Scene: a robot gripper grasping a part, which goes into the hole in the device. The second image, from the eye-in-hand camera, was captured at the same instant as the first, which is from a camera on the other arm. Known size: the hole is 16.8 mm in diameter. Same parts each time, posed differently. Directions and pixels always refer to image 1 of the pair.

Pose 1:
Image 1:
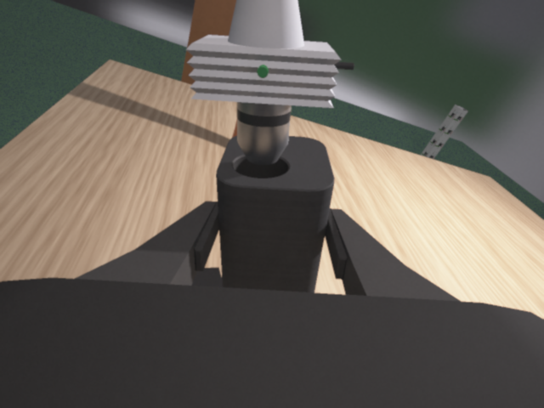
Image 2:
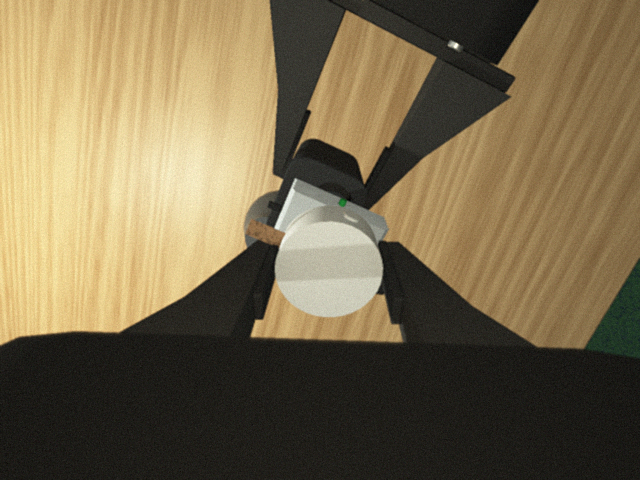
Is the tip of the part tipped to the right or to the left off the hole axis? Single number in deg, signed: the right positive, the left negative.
0
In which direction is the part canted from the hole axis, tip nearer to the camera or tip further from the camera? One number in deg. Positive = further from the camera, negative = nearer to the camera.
1
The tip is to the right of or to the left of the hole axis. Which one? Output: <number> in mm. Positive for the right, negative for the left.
0.3
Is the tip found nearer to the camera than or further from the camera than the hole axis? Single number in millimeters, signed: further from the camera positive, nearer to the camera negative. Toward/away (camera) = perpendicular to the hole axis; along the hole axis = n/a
0.2
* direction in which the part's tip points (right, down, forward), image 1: [-0.05, 0.83, 0.56]

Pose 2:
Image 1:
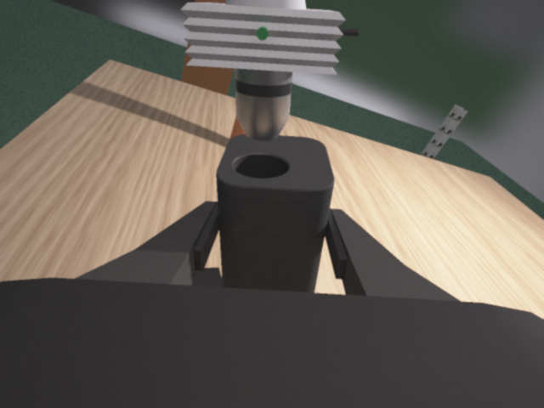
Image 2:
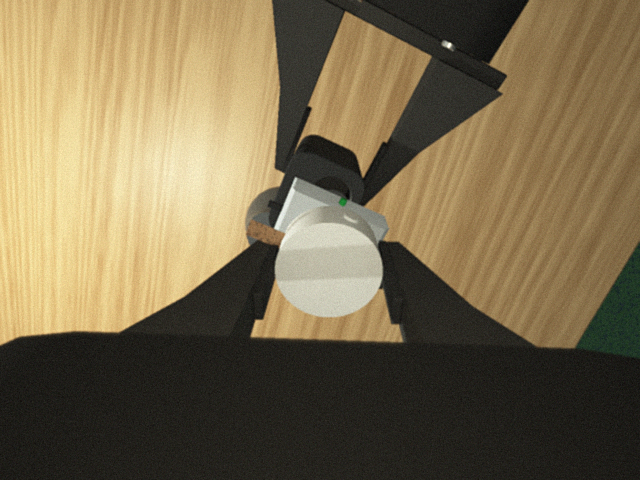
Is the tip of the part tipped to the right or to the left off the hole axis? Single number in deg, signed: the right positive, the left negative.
0
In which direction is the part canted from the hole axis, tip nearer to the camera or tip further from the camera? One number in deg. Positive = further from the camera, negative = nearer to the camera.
0
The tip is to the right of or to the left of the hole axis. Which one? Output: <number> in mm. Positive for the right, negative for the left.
0.0
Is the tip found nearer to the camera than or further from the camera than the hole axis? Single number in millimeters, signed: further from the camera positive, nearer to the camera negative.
0.0
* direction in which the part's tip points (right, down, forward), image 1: [-0.05, 0.83, 0.55]

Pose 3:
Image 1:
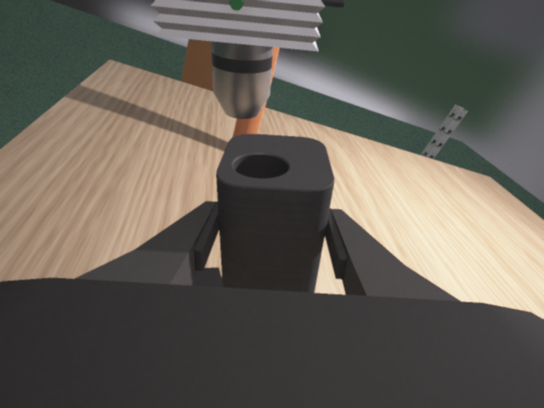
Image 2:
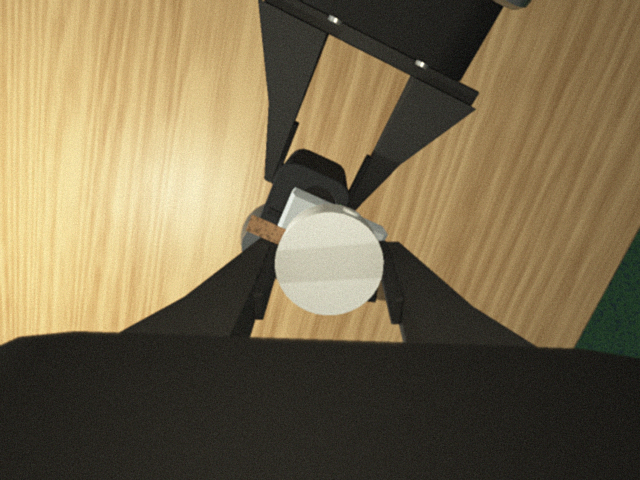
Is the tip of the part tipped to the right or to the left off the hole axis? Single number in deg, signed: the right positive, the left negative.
-1
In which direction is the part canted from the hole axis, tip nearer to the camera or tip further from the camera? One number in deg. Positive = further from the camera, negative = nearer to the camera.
6
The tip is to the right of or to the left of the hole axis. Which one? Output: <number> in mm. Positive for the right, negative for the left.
-5.7
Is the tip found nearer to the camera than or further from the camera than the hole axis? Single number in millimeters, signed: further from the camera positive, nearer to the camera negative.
-0.3
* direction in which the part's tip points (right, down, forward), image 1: [-0.08, 0.77, 0.63]

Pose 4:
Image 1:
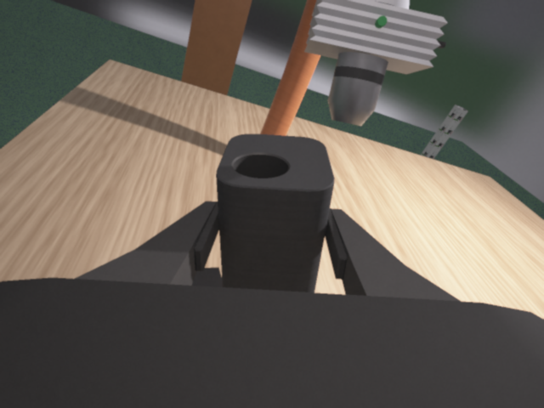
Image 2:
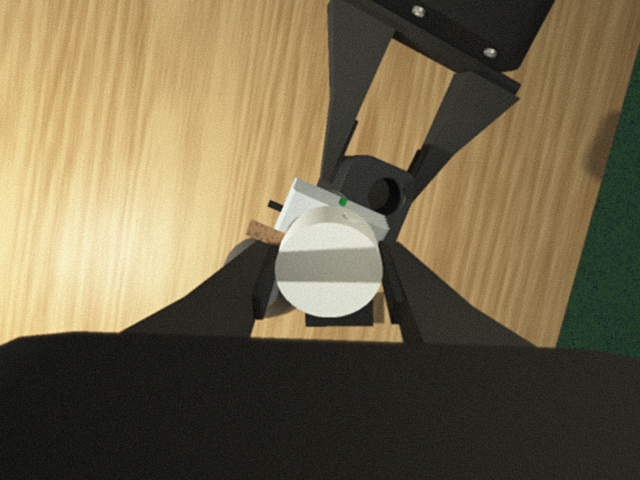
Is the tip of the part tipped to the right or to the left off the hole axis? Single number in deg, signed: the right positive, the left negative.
-6
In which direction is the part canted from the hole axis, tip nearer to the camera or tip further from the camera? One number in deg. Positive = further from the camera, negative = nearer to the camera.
-17
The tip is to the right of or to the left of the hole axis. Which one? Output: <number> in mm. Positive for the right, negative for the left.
24.7
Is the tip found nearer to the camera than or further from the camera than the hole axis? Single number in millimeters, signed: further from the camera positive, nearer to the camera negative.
13.8
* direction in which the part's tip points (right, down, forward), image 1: [-0.20, 0.94, 0.30]
